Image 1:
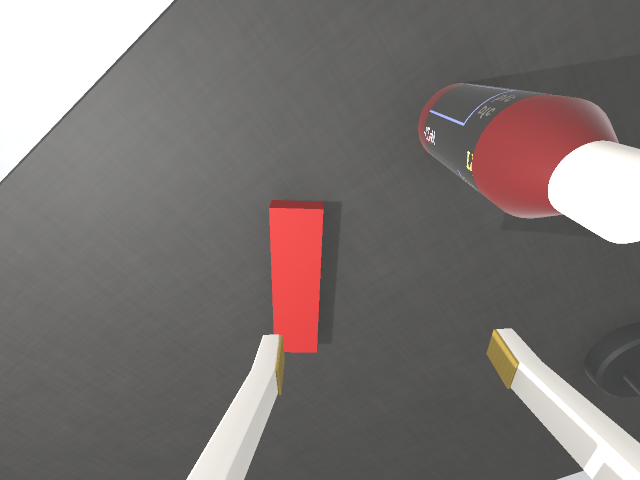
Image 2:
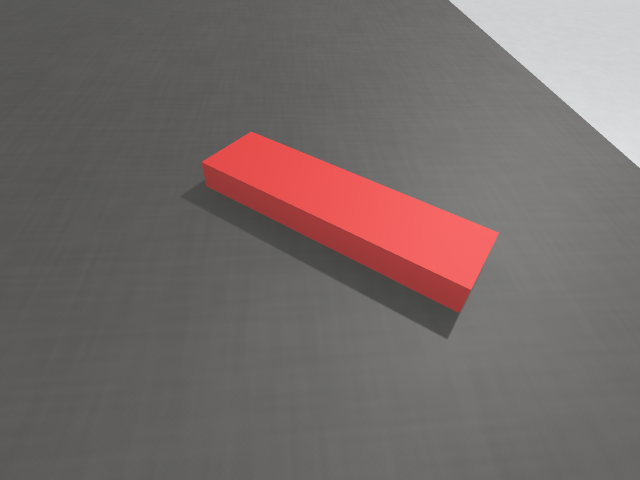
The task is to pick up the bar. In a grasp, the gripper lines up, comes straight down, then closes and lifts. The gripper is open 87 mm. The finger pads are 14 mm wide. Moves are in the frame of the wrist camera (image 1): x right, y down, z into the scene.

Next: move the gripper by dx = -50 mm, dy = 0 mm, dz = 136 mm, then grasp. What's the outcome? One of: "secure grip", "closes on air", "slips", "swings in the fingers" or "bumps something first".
closes on air

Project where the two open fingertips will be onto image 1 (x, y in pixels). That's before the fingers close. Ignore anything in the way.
[240, 293] and [345, 291]

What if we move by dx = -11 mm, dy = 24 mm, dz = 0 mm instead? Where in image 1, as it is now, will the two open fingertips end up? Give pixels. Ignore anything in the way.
[257, 402] and [463, 397]

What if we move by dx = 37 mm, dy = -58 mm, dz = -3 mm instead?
[372, 208] and [582, 203]

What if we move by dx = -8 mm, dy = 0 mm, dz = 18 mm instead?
[271, 334] and [454, 330]

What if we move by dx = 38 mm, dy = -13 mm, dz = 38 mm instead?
[362, 300] and [524, 296]

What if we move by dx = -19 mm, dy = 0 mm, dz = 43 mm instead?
[257, 321] and [414, 317]

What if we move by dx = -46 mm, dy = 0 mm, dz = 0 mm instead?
[173, 346] and [380, 341]

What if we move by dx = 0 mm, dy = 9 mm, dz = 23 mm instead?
[288, 350] and [465, 345]

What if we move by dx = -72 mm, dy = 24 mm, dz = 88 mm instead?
[193, 340] and [319, 337]
